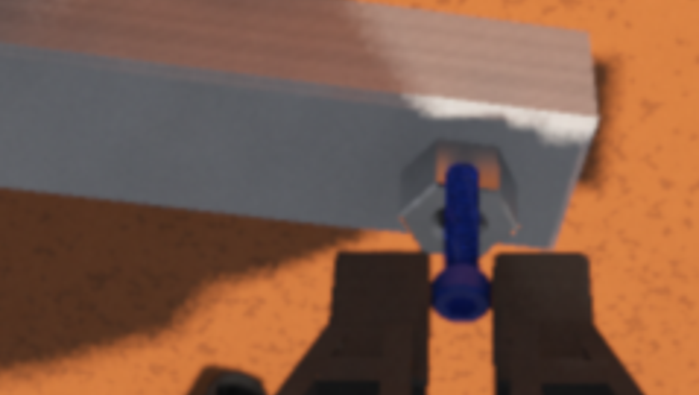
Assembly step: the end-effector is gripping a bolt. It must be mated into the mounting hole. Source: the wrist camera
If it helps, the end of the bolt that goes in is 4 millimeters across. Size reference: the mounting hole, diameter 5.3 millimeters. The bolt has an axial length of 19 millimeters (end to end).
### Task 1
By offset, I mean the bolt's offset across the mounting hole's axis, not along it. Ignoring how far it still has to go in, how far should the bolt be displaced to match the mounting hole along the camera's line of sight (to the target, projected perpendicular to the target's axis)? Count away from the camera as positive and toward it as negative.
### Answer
+10 mm
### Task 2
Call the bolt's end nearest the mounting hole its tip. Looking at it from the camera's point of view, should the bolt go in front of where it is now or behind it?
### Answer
behind
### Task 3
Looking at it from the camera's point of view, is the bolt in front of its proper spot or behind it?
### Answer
front
